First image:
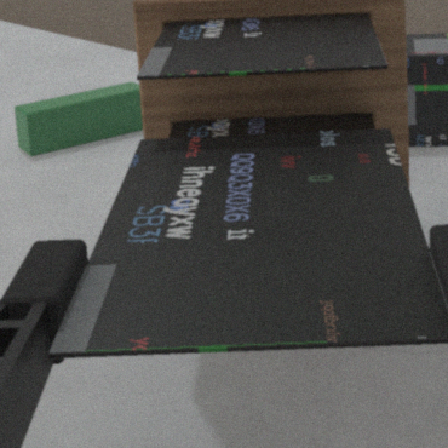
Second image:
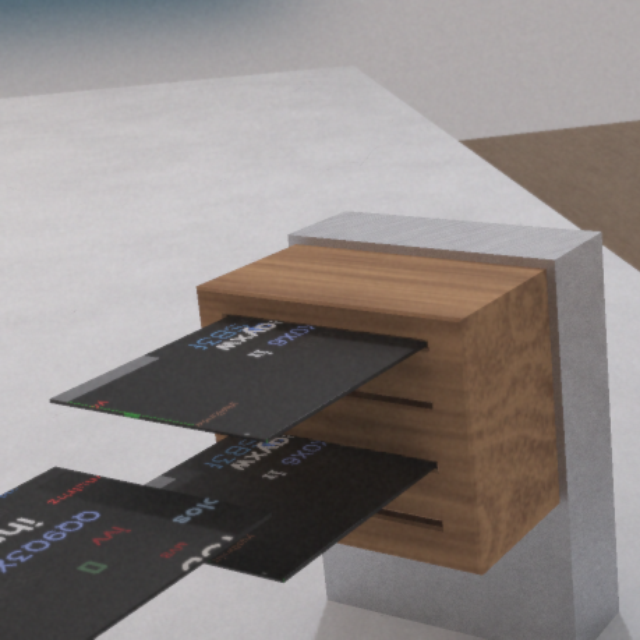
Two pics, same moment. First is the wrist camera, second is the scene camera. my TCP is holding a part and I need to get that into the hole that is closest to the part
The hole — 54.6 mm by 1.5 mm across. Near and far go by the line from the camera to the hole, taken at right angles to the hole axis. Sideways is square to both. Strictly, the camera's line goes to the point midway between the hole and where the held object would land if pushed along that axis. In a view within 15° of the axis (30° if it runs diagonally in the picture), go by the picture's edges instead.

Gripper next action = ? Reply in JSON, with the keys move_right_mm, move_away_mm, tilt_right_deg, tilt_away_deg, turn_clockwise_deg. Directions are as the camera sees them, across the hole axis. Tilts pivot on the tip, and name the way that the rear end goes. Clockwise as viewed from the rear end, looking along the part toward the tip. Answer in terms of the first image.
{"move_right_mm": 0.0, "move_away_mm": 0.0, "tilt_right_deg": 0, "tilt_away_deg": 0, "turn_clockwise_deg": 0}
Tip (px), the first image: (264, 135)
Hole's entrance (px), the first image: (269, 71)
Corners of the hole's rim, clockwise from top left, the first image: (171, 73), (368, 64), (368, 70), (171, 79)
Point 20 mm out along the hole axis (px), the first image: (268, 93)
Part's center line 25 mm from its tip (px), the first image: (262, 178)
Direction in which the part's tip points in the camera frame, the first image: [0.02, -0.21, 0.98]
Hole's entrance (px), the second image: (326, 390)
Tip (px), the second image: (159, 489)
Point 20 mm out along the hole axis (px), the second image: (269, 424)
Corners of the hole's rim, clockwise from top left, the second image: (233, 373), (427, 403), (427, 410), (234, 379)
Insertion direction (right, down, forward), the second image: [0.46, -0.25, 0.85]
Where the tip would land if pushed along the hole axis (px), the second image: (326, 390)
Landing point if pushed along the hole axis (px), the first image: (269, 71)
